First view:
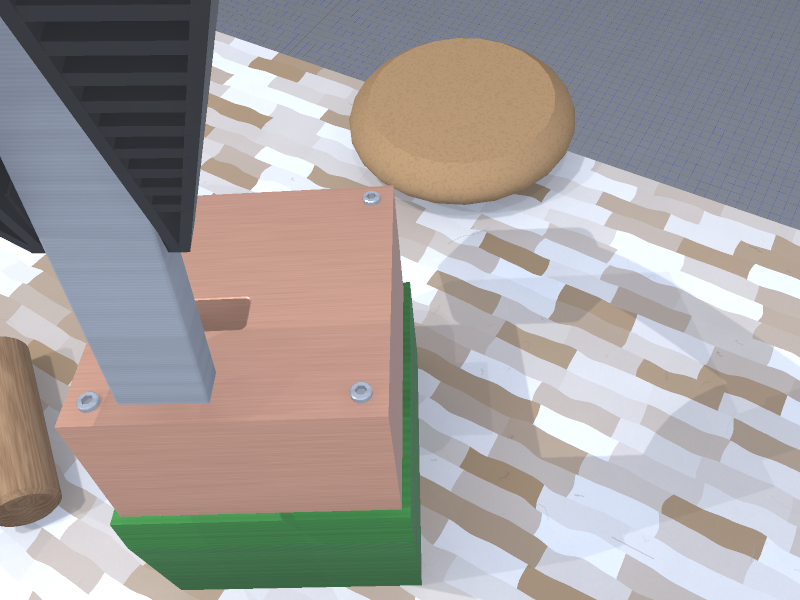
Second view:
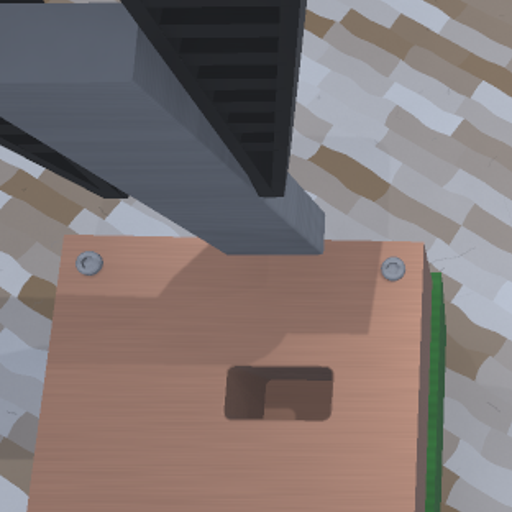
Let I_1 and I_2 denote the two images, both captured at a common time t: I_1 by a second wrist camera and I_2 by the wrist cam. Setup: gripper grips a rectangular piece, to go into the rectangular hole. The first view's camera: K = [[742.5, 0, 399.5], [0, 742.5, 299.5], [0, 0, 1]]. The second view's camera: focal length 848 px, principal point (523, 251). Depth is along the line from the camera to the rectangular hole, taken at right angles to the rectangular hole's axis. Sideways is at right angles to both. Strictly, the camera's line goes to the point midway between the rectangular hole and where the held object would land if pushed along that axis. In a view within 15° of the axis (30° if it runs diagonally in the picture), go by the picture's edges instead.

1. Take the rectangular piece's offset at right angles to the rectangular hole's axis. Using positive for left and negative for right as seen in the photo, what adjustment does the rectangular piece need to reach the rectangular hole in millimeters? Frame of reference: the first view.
-12.8 mm
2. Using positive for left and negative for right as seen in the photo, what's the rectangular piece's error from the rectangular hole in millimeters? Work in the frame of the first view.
+12.8 mm
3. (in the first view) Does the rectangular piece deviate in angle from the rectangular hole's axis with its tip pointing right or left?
left
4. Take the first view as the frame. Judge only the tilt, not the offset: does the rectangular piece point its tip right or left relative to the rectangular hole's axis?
left
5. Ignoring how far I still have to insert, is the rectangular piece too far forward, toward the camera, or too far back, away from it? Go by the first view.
It's too far forward.
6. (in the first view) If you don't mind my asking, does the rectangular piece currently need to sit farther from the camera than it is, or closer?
farther
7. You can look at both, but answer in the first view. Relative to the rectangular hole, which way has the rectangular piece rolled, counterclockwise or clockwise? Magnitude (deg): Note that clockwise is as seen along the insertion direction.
counterclockwise, 1°
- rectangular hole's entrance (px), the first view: (206, 314)
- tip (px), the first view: (167, 387)
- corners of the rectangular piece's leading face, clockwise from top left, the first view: (126, 371), (216, 370), (209, 403), (115, 404)
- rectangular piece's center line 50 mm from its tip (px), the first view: (84, 169)
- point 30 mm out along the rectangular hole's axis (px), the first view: (165, 211)
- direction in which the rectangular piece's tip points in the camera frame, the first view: [0.01, 0.69, 0.72]
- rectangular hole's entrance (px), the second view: (278, 392)
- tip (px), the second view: (275, 233)
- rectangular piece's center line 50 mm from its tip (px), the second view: (155, 135)
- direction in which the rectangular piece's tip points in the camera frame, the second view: [0.00, 0.21, 0.98]
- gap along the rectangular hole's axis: 10.0 mm
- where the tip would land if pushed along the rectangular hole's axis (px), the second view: (287, 246)
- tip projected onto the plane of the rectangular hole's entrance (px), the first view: (182, 417)
